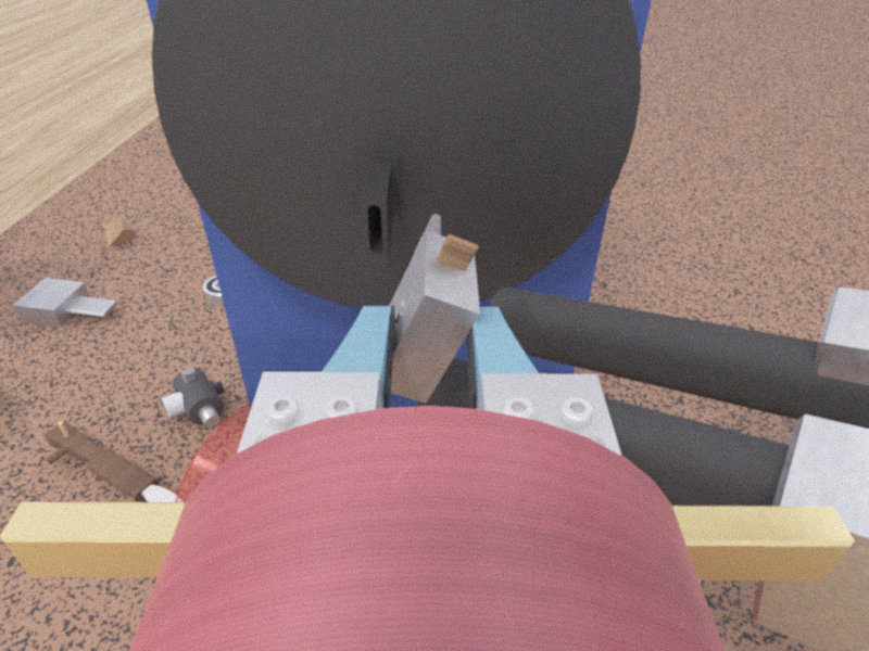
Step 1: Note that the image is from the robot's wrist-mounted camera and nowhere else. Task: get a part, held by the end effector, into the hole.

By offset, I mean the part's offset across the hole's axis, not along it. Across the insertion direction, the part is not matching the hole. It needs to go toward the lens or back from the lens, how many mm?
Back from the lens, 4.6 mm.

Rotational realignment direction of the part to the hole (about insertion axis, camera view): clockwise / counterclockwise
counterclockwise

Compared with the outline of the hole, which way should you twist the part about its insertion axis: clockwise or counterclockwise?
Twist it counterclockwise.

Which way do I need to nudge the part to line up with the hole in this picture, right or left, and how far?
Left, 13.3 mm

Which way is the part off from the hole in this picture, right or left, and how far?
Right, 13.3 mm

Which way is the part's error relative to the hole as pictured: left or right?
Right

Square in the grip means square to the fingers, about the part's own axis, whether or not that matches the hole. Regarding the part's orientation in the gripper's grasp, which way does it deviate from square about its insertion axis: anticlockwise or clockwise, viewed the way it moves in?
Clockwise

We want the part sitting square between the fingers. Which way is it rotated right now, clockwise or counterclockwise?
Right now it's rotated clockwise, by 23°.
